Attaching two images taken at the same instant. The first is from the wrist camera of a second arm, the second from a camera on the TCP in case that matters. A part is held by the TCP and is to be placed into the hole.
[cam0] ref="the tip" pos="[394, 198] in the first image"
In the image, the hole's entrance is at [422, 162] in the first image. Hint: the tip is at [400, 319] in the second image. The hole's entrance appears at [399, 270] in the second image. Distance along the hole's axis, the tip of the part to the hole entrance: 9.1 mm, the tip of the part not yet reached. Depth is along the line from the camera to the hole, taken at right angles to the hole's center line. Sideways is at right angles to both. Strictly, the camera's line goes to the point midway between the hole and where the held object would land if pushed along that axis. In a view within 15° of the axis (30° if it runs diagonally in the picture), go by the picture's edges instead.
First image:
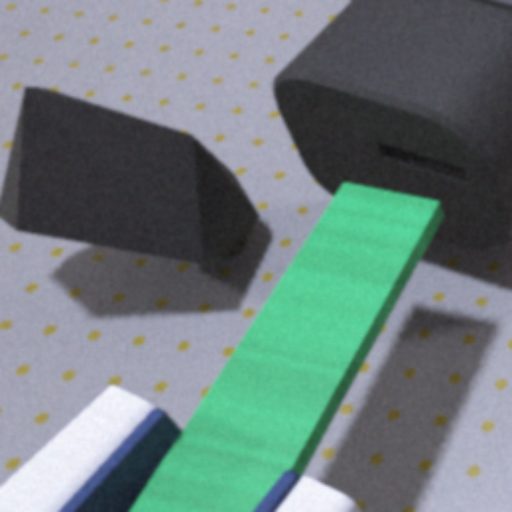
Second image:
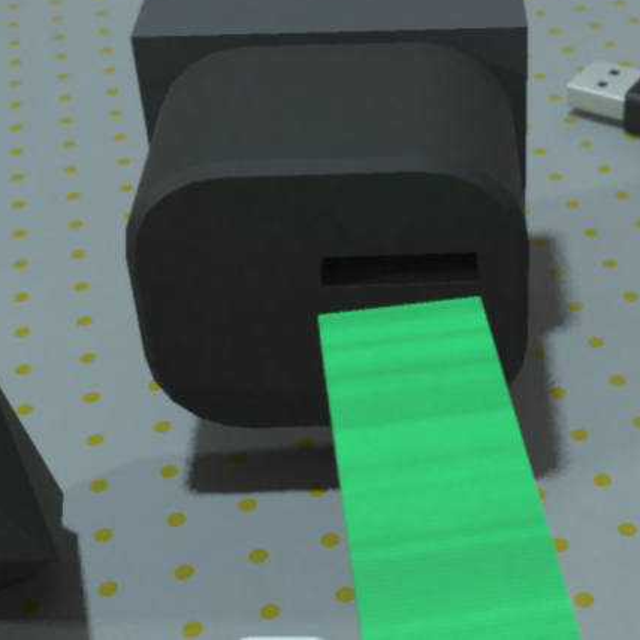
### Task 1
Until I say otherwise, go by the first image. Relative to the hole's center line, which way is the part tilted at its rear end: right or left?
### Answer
right
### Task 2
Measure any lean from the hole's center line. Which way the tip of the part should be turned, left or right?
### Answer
It should be turned to the right.
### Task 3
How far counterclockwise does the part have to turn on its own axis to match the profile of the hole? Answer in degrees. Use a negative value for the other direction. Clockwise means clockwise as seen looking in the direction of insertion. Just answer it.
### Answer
0
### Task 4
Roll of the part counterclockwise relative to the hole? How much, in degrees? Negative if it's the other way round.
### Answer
0
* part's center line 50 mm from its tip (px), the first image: [239, 458]
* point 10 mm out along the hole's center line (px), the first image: [391, 202]
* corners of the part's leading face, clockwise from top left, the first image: [344, 181], [439, 201], [444, 215], [350, 196]
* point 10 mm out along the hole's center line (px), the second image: [399, 324]
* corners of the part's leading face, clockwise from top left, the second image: [318, 314], [479, 295], [479, 323], [320, 342]
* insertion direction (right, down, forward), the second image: [-0.06, -0.57, 0.82]
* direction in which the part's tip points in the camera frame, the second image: [-0.19, -0.56, 0.81]
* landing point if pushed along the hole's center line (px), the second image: [400, 270]
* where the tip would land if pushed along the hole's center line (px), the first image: [422, 163]
